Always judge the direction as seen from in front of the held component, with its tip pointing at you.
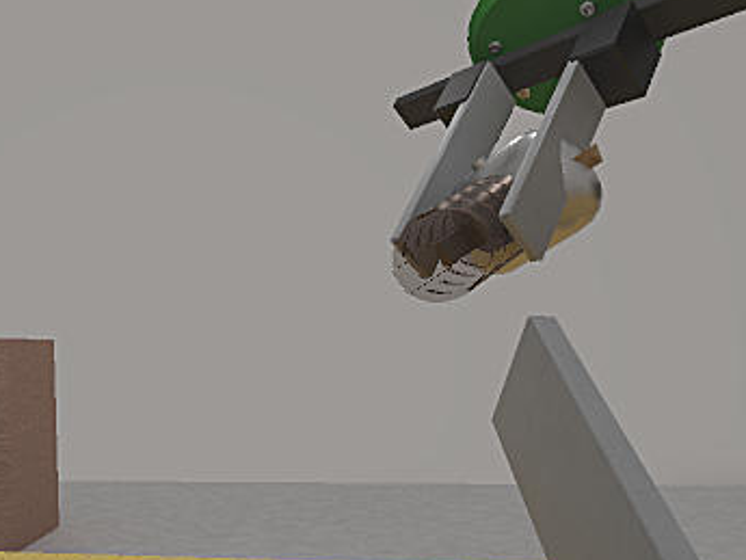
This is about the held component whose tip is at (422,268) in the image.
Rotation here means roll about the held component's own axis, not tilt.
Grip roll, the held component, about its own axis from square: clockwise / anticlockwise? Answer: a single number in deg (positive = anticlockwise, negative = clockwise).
21
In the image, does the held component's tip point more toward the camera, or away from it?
toward
